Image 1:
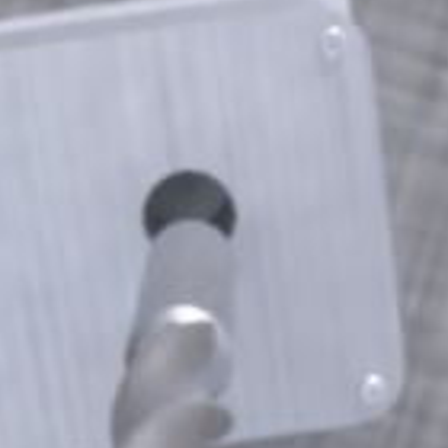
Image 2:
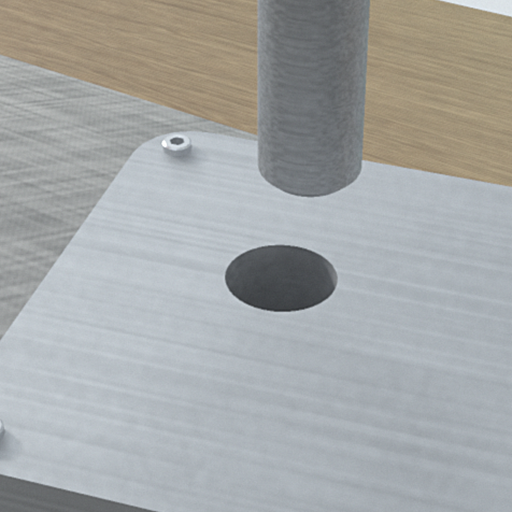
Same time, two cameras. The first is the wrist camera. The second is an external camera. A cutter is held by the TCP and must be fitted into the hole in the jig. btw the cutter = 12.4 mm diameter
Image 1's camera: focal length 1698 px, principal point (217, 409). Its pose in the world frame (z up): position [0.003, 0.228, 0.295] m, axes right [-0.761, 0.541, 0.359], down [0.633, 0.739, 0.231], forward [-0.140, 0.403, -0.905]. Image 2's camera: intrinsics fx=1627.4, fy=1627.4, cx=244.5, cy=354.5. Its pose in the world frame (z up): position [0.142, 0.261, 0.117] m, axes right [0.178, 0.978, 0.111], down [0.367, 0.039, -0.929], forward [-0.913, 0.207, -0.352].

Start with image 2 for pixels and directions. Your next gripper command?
Tilt the cutter's back end 2° away from the viewer, pivoting on its leading end. Shift the cutter 3.0 mm to the left and 1.3 mm away from the viewer. Then guide it straight in.
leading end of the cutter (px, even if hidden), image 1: (191, 261)
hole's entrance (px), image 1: (189, 217)
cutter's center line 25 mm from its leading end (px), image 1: (186, 302)
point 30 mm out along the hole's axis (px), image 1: (192, 258)
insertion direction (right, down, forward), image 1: [-0.03, -0.29, 0.96]
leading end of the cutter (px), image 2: (309, 172)
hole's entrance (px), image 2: (281, 277)
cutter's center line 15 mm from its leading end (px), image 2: (312, 63)
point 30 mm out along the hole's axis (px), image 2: (287, 66)
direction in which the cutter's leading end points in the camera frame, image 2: [0.01, 0.75, 0.66]
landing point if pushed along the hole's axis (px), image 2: (305, 284)
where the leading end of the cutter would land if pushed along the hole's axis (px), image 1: (189, 238)
